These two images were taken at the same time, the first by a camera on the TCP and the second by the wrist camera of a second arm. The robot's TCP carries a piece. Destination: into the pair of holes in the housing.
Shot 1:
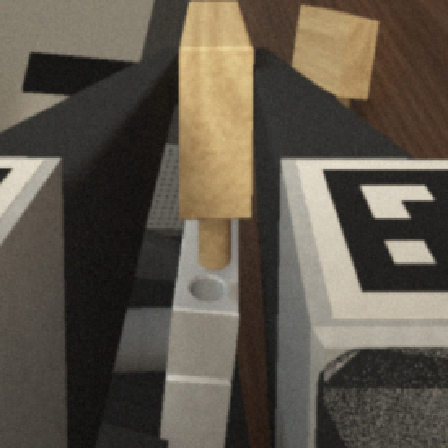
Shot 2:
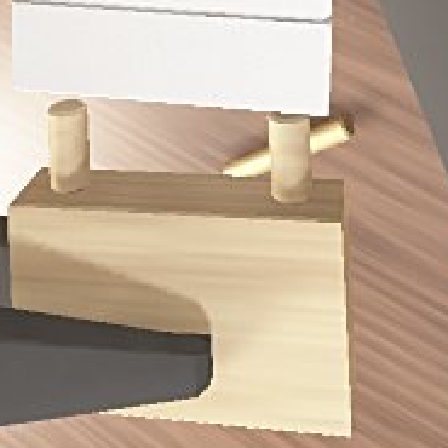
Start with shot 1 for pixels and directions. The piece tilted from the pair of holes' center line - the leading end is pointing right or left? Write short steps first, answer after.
Leading end at (213, 214)
30 mm back along its center line: (214, 85)
If it were straight, that would be at (227, 89)
The difference has a component of 13.0 px left
At about 4.53 px/mm, that's 13.0 / 4.53 = 2.9 mm
Its tail end leans asin(2.9 / 30) = 6° that way, so its leading end points right
=> Right

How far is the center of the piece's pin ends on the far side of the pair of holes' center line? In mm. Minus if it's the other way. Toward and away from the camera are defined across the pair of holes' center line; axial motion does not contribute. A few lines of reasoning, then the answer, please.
Shot 1: leading end at (213, 214), pair of holes at (212, 230)
Shot 2: leading end at (175, 108), pair of holes at (175, 84)
Let g be the gap along the axis, d the offset away from shot 1's camera, and s the offset to the right in shot 1
s ≈ 0.0 mm
In shot 1 it looks 3.3 mm out along the axis: 0.83 g + 0.56 d = 3.3
In shot 2 it looks 0.1 mm across the axis (right is positive): 0.98 d + 0.18 s = 0.1
Solving: g = 3.9 mm, d = 0.1 mm
=> 0.1

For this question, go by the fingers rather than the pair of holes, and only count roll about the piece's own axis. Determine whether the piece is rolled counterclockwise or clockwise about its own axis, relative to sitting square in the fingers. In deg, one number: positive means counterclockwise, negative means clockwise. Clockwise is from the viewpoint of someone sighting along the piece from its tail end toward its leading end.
3

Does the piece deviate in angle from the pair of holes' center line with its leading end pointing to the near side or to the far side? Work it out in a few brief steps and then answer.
If it were straight, the piece would be seen about 57° from end-on
It's seen about 61° from end-on
Its tail end leans 61 - 57 = 4° to the far side, so its leading end points to the near side
=> Near side

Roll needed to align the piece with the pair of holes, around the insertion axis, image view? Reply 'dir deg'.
cw 3
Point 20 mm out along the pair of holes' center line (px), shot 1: (220, 149)
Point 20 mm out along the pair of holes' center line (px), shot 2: (173, 203)
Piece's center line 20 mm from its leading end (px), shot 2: (180, 233)
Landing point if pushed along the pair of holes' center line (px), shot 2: (175, 84)
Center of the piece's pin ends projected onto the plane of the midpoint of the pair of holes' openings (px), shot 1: (212, 230)

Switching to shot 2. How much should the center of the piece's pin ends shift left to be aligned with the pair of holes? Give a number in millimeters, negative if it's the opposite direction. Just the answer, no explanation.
0.1
